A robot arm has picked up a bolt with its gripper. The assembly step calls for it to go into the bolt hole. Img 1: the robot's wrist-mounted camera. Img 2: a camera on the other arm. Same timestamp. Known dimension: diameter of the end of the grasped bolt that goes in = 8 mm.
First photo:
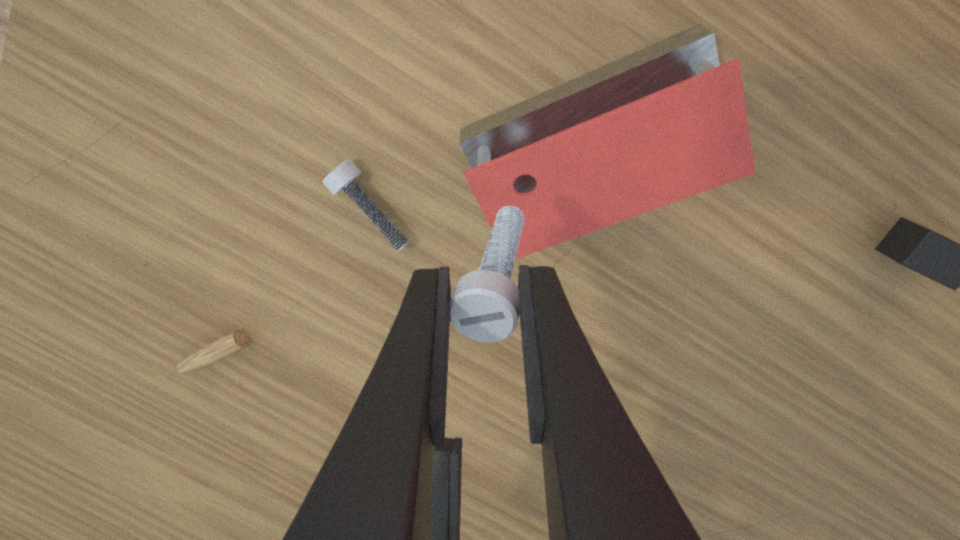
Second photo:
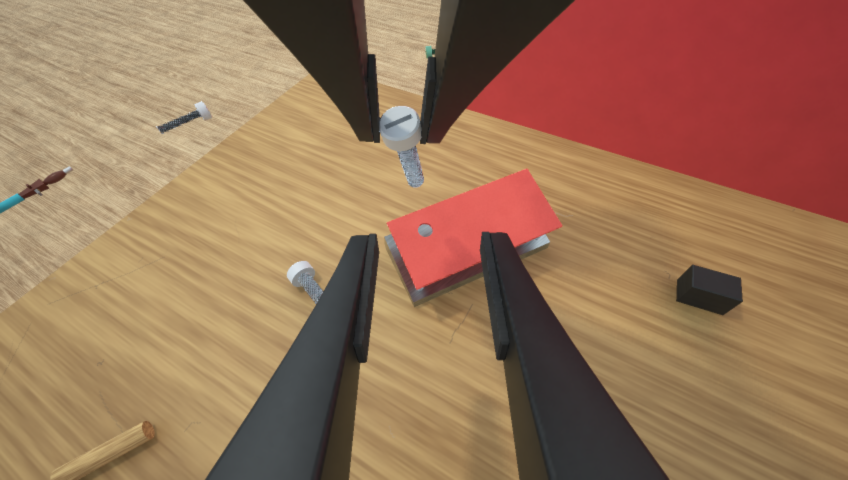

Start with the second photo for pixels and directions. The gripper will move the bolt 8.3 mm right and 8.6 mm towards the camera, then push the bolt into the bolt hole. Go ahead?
Not yet. Tilt the bolt's tail end 11° right, pivoting on its tip. Then make that move, and guide it straight in.

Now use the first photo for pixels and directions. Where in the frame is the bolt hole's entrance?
[525, 185]

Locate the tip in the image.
[510, 217]

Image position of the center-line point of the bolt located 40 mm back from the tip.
[483, 311]

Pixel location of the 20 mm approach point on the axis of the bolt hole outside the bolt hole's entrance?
[529, 215]

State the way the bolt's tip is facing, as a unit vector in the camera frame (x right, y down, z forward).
[0.19, -0.59, 0.79]

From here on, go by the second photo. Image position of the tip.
[415, 180]

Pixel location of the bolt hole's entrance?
[425, 229]

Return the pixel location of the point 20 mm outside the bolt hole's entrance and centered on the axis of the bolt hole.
[428, 214]

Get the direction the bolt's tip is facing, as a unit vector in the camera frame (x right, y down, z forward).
[0.12, 0.36, 0.93]

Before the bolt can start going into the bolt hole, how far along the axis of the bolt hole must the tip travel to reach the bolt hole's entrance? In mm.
37.0 mm

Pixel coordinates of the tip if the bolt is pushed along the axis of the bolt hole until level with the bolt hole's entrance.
[412, 213]

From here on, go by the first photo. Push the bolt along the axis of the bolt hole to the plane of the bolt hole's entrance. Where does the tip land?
[505, 159]
